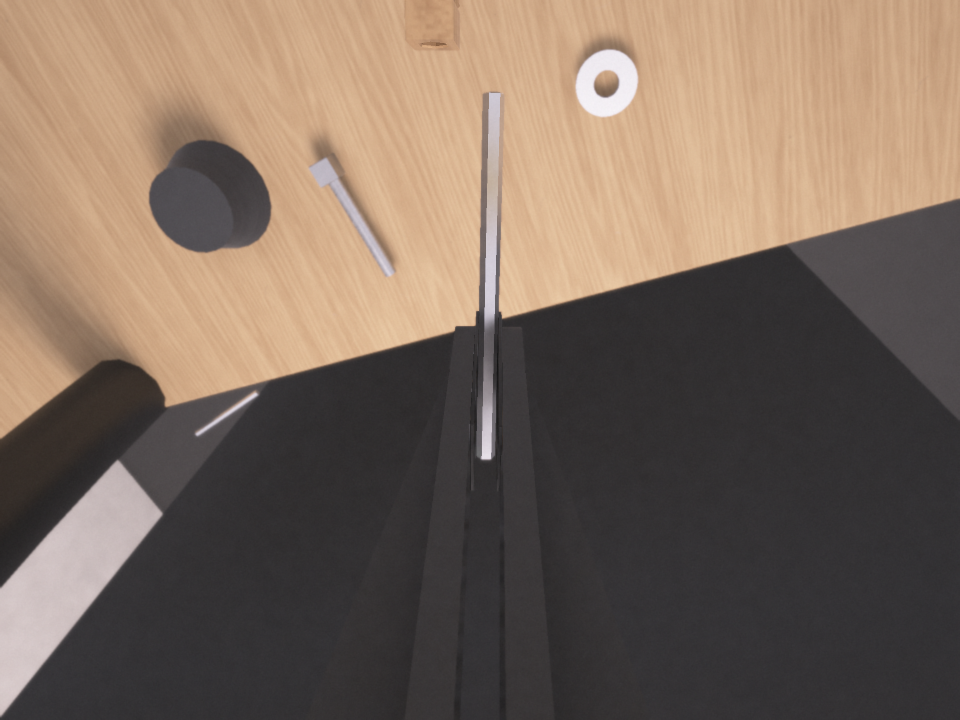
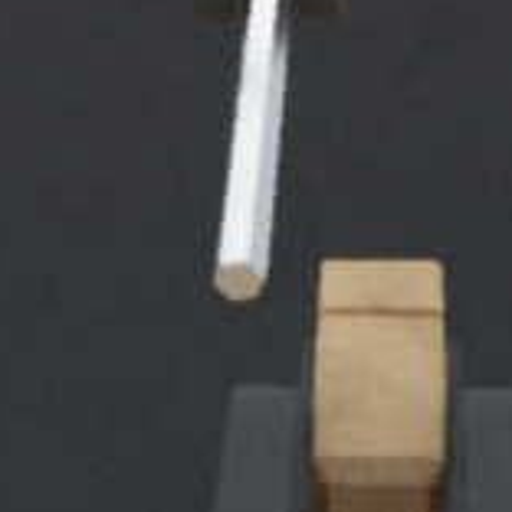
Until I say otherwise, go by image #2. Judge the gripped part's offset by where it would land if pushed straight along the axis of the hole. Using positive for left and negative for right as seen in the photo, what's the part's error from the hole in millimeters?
+10.8 mm
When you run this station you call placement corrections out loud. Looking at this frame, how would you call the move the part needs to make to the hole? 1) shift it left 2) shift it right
2
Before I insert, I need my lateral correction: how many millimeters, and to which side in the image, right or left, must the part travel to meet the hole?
10.8 mm, right
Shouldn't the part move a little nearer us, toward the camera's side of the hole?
Yes
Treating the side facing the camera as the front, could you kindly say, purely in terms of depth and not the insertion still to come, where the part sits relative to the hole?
Behind it
